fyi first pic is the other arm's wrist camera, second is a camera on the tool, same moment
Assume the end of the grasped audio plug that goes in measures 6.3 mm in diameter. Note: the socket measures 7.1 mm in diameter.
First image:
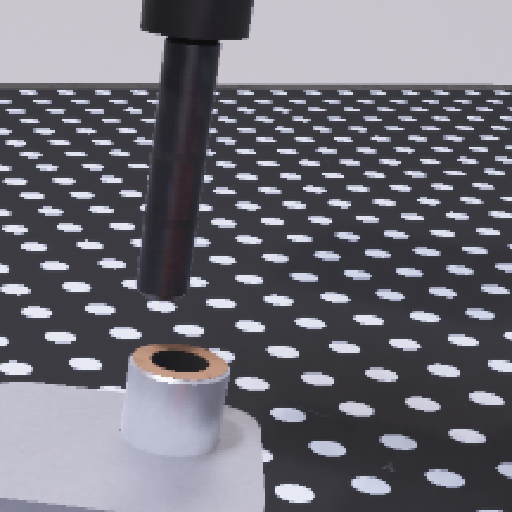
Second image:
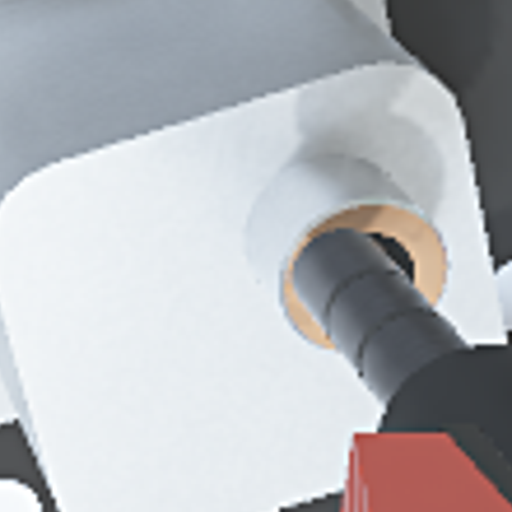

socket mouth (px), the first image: [179, 361]
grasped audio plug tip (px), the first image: [161, 296]
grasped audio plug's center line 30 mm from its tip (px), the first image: [194, 32]
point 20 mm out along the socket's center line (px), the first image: [203, 195]
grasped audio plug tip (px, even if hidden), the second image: [334, 267]
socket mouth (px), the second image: [364, 279]
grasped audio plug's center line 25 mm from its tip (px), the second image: [450, 406]
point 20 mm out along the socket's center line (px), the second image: [458, 392]
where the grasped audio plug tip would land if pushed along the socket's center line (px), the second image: [308, 235]
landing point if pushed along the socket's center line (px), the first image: [154, 344]
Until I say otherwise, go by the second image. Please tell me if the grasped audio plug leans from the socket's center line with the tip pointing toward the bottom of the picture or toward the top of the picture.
down
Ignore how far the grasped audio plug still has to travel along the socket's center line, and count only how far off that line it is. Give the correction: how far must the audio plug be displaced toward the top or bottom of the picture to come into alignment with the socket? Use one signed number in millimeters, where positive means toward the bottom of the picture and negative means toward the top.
+3.3 mm
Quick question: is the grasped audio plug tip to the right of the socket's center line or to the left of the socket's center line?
left
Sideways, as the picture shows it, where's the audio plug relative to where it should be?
Too far left
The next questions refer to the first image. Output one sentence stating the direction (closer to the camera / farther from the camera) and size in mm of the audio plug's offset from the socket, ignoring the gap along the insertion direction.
The audio plug is 4.6 mm farther from the camera.
